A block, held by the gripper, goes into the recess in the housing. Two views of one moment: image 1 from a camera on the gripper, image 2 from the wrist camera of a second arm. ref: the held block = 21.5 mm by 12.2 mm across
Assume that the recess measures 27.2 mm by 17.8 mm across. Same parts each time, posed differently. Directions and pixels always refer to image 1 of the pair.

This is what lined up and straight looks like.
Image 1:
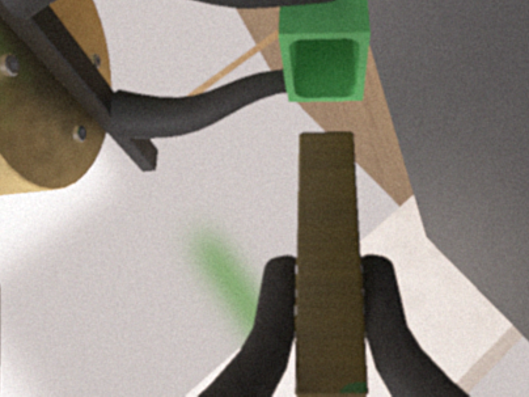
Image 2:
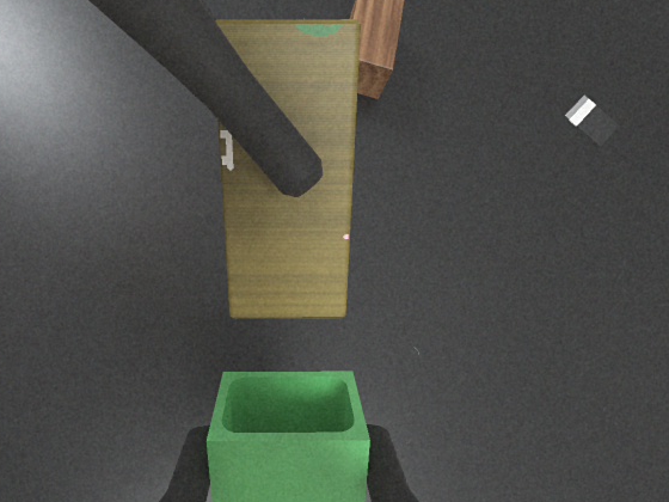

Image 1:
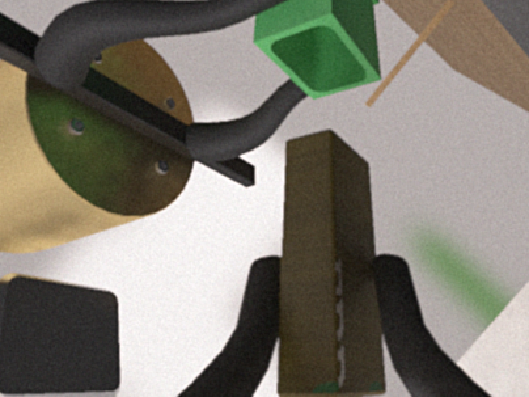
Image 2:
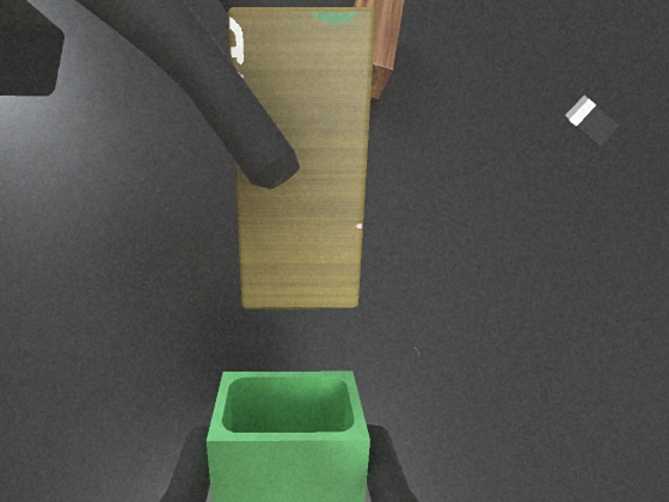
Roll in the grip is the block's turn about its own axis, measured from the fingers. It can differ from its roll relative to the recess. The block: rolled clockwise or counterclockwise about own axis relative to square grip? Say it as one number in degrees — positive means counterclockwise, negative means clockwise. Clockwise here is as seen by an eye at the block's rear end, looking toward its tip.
27
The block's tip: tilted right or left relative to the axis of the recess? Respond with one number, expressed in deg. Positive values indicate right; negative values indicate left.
0
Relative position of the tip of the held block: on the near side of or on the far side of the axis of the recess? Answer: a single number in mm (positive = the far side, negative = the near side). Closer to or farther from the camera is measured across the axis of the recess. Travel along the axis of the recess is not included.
1.7
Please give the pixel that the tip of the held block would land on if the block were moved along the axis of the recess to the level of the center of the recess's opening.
(327, 66)

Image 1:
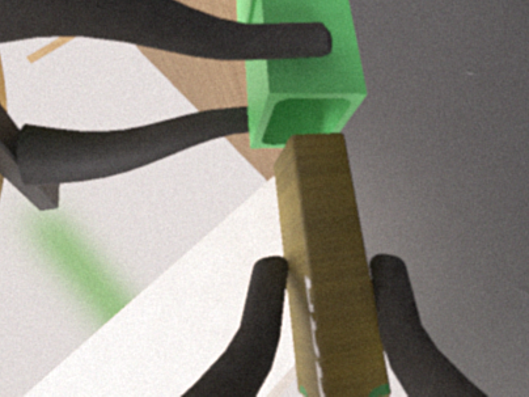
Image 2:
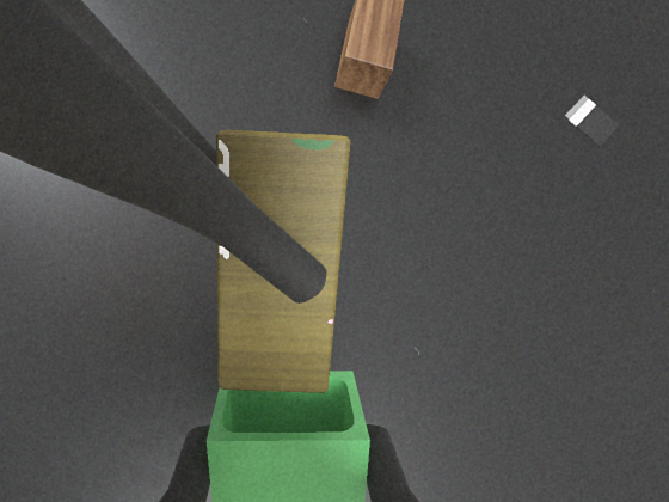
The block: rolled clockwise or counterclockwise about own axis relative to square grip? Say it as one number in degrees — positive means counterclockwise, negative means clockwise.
-16
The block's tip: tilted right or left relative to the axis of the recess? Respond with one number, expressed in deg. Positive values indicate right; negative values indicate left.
-1
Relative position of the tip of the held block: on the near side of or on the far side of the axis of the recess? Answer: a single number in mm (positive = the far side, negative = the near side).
-3.0
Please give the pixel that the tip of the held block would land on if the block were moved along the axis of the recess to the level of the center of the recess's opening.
(302, 118)
